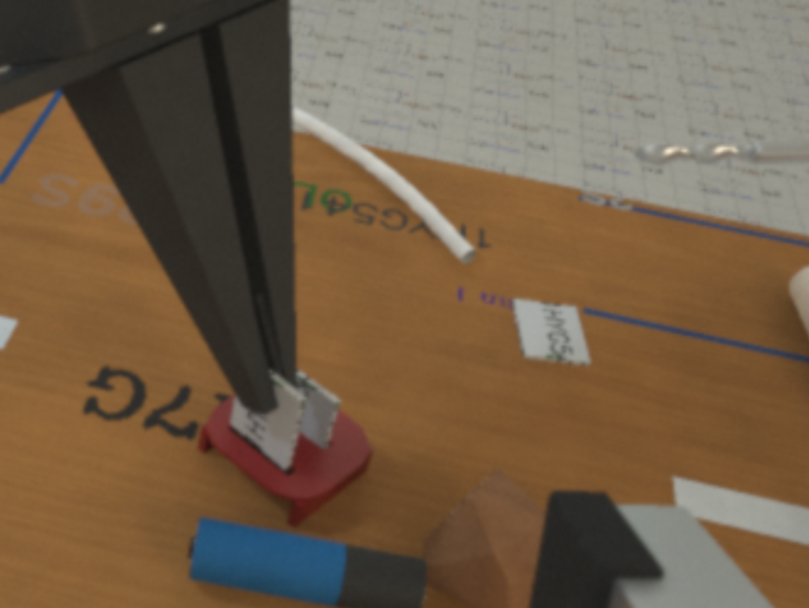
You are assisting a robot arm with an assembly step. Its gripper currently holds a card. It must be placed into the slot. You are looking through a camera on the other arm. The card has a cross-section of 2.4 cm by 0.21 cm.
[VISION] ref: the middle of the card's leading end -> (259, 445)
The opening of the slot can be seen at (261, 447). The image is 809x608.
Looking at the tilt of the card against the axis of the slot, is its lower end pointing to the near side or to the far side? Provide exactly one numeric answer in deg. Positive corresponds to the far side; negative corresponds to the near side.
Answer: 3
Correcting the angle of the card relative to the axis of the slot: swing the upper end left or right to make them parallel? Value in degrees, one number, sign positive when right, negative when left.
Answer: 1
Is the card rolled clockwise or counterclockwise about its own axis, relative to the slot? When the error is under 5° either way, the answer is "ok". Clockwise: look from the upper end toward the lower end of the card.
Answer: ok
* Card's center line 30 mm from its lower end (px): (273, 380)
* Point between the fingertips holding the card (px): (270, 403)
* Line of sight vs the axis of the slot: 43°
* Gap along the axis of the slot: 0.4 mm
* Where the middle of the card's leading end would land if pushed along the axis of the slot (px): (259, 446)
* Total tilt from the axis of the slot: 3°
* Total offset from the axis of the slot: 0.9 mm
